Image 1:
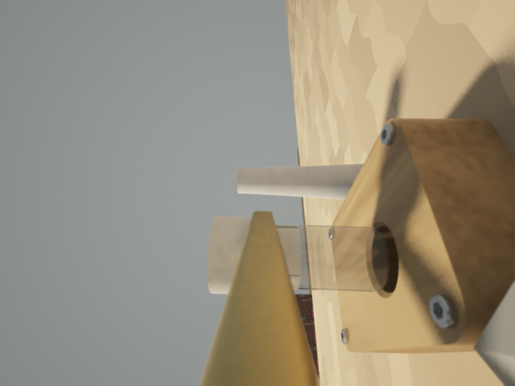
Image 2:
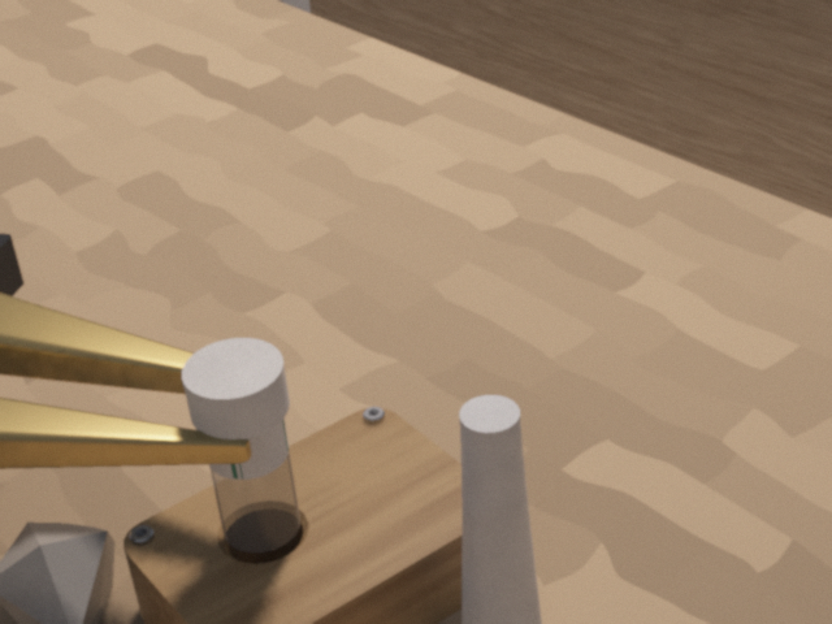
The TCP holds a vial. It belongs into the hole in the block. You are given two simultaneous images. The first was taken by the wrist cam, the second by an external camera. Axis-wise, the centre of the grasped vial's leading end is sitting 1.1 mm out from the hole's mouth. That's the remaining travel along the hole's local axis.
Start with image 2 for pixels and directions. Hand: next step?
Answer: It's lined up and straight, so push it straight in.
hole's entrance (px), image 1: (380, 258)
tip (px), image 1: (376, 258)
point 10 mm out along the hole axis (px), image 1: (346, 257)
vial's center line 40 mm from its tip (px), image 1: (244, 254)
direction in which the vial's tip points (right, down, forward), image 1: [1.00, 0.03, -0.02]
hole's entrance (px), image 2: (262, 531)
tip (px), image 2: (262, 527)
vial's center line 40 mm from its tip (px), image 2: (238, 399)
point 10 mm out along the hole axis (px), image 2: (257, 500)
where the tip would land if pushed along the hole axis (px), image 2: (262, 531)
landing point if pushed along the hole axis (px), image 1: (380, 258)
